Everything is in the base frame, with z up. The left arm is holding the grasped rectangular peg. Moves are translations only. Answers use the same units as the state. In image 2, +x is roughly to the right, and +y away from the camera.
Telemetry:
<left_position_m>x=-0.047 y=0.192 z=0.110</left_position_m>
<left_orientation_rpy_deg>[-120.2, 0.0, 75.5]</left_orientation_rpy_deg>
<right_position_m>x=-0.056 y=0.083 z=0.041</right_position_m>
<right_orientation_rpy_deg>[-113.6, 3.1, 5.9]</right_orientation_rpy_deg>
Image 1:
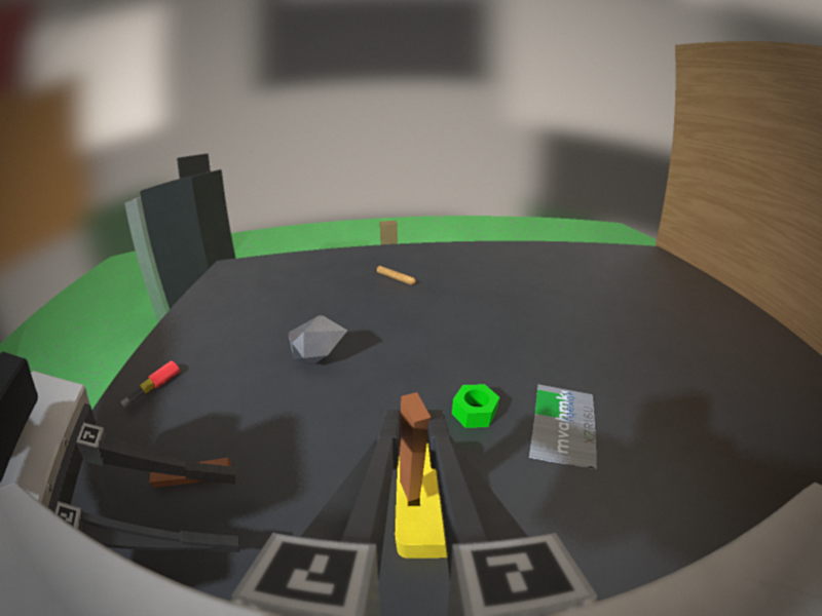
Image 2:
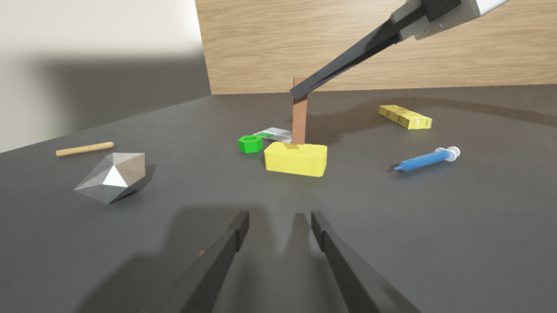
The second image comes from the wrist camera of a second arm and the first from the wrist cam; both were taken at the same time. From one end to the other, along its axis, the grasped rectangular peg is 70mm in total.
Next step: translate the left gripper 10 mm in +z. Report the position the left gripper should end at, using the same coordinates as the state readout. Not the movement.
x=-0.047 y=0.192 z=0.120
